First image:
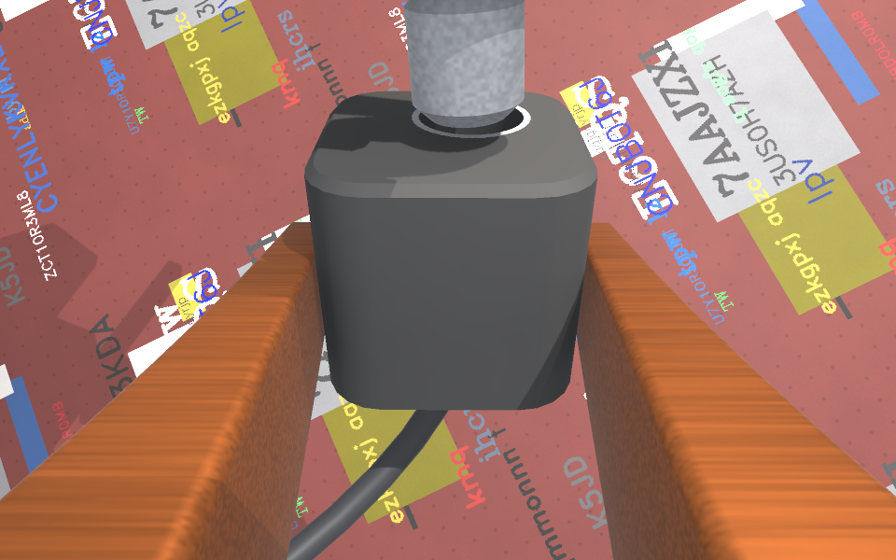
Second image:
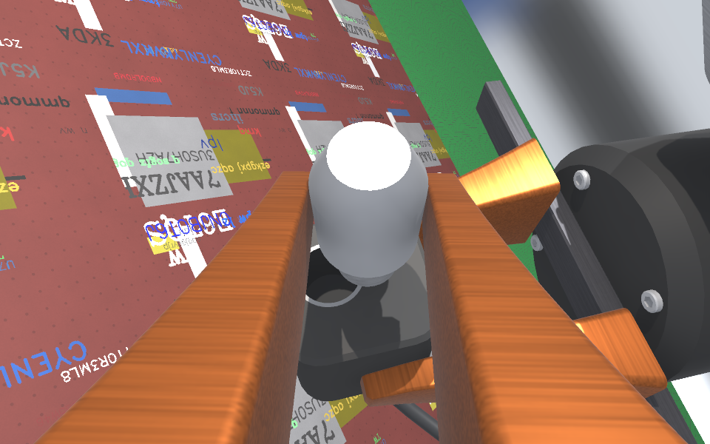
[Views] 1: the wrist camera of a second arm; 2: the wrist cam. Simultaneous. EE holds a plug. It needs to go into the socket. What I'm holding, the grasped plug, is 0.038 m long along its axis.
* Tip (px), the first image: [468, 114]
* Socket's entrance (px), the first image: [471, 116]
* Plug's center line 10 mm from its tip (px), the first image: [464, 23]
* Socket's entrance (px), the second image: [329, 273]
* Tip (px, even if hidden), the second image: [367, 261]
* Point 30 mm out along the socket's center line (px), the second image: [318, 193]
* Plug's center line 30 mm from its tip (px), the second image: [368, 184]
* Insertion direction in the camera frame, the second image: [0.01, 0.53, 0.85]
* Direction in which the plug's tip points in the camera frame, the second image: [0.01, 0.48, 0.88]
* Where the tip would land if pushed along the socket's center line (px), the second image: [366, 268]
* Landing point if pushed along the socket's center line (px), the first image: [468, 139]
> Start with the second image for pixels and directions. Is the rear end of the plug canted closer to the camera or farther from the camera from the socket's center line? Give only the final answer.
Closer
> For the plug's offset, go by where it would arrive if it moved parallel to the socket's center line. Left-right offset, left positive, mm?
-8 mm
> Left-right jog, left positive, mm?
8 mm
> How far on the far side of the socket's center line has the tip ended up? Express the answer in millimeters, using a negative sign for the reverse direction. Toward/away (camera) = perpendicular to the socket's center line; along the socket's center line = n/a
1
